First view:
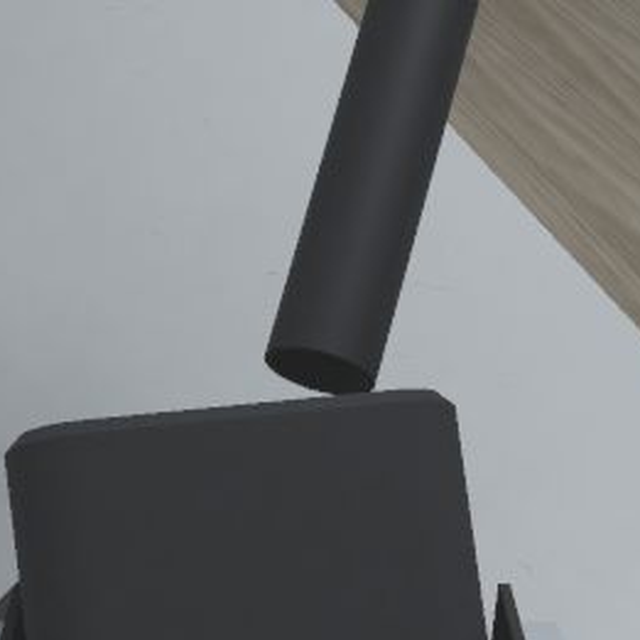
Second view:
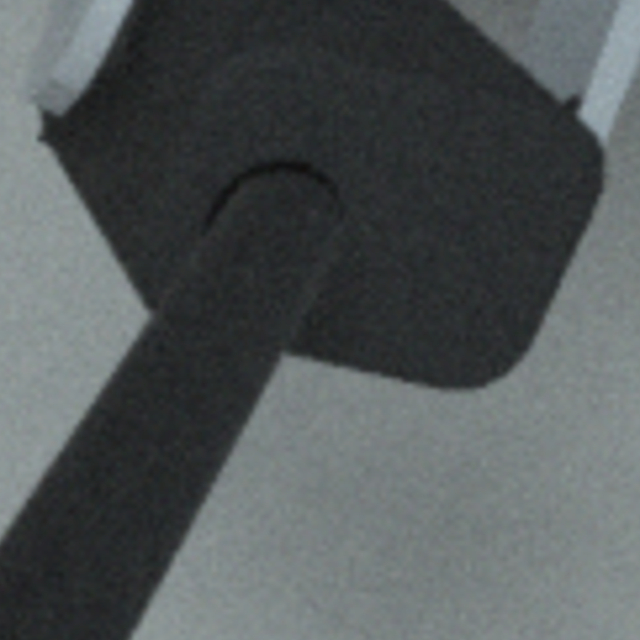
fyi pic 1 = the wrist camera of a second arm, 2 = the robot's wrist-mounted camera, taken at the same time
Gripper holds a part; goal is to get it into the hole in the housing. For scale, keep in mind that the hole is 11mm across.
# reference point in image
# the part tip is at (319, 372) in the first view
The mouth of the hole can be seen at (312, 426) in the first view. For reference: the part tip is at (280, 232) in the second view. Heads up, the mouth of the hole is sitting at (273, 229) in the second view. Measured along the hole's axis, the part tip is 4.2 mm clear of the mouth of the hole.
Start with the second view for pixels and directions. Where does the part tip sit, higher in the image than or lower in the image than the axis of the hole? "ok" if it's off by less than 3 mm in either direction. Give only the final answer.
ok

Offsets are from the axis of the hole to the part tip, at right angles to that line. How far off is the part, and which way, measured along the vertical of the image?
1 mm toward the top

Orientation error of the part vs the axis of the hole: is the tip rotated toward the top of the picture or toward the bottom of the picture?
Down

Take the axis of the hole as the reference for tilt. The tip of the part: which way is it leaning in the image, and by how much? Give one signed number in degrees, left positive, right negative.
-24°

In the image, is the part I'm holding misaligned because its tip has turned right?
Yes

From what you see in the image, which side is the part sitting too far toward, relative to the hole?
The left

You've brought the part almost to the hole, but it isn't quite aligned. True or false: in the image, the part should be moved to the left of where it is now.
False
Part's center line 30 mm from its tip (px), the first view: (409, 51)
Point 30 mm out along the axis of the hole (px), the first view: (264, 71)
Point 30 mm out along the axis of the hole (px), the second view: (381, 372)
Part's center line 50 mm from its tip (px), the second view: (146, 455)
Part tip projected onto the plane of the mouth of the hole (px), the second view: (267, 214)
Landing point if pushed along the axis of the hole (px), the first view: (326, 422)

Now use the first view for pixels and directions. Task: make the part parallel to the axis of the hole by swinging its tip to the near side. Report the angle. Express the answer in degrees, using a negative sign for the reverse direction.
-10
